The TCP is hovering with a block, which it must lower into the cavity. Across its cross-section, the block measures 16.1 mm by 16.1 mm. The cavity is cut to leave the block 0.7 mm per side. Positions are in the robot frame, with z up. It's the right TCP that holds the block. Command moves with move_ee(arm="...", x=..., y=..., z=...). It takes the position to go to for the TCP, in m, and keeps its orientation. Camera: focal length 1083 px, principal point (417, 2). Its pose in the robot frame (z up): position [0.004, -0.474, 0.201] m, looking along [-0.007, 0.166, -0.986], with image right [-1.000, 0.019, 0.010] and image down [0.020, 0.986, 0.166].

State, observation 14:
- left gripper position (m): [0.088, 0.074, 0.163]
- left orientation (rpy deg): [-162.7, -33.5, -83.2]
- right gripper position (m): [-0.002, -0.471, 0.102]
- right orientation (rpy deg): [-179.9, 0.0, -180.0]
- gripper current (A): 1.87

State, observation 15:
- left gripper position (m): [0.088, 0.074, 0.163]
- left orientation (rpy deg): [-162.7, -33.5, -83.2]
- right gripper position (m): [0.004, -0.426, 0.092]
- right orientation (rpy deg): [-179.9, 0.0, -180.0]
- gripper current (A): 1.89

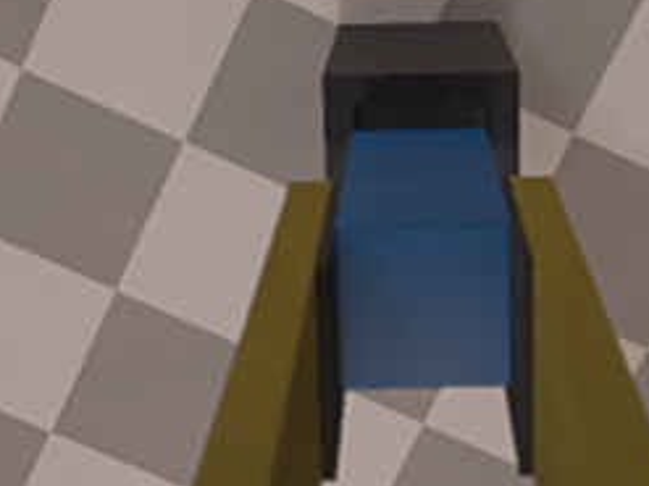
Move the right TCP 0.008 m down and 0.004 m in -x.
move_ee(arm="right", x=0.000, y=-0.426, z=0.084)

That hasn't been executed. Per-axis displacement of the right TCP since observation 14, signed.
[0.006, 0.045, -0.010]

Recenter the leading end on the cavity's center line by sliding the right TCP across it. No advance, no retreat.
move_ee(arm="right", x=0.004, y=-0.426, z=0.092)
